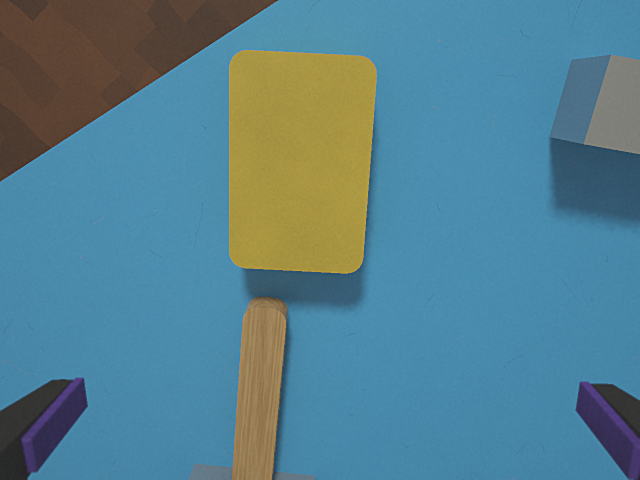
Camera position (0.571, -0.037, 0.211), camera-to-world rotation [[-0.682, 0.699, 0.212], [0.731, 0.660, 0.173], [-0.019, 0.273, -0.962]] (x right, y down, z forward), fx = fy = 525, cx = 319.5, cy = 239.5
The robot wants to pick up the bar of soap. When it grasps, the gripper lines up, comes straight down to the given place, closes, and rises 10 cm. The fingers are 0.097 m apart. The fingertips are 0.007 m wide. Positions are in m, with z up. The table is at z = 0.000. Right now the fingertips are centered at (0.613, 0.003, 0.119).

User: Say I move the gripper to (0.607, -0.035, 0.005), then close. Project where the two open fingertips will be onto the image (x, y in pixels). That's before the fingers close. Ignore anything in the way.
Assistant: (147, 163) and (394, 163)

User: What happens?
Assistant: It's held firmly, and lifts cleanly.

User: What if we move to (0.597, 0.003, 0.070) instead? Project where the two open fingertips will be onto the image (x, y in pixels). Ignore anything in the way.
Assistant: (197, 259) and (544, 260)

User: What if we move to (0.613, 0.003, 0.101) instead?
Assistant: (121, 348) and (541, 351)
